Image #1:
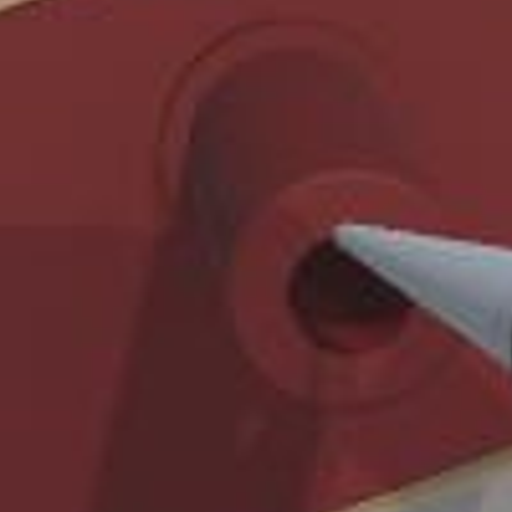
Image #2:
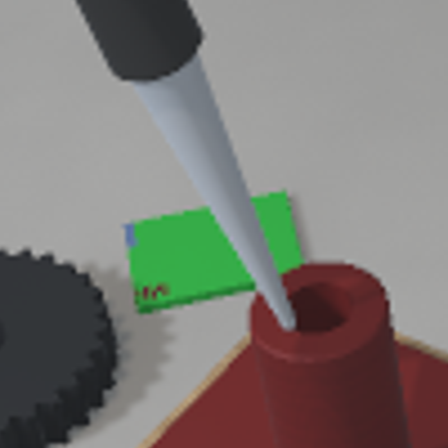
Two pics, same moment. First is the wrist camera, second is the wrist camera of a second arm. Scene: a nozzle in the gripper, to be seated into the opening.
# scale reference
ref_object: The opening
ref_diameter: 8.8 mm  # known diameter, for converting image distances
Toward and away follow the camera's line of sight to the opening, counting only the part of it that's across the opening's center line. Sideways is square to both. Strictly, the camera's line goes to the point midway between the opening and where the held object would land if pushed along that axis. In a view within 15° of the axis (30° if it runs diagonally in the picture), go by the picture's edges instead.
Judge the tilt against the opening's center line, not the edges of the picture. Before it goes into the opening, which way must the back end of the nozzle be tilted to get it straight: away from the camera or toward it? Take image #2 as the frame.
The back end must be tilted 10° toward the camera.
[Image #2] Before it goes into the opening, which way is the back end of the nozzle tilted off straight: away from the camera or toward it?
The back end is tilted 10° away from the camera.
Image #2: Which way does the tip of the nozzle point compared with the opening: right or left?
Right
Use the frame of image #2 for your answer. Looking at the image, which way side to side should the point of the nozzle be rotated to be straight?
Left
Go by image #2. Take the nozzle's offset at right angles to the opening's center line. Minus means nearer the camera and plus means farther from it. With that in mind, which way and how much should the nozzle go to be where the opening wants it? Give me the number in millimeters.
+2.3 mm
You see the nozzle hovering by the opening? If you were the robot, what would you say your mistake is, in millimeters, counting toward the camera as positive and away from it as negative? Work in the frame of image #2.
+2.3 mm
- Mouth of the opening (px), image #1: (351, 294)
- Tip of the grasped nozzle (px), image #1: (345, 235)
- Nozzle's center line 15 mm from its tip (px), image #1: (429, 269)
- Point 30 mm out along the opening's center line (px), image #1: (412, 443)
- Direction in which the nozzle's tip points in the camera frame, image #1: [-0.42, -0.21, 0.88]
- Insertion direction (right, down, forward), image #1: [-0.19, -0.34, 0.92]
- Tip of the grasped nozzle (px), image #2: (289, 325)
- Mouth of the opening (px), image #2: (318, 308)
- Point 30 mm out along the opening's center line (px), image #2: (282, 119)
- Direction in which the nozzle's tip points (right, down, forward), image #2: [0.28, 0.79, 0.55]
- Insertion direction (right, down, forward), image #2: [0.04, 0.75, 0.66]
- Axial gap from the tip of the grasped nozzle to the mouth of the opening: 0.4 mm
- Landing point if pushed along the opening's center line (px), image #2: (290, 327)
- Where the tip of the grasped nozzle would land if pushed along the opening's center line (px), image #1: (344, 233)
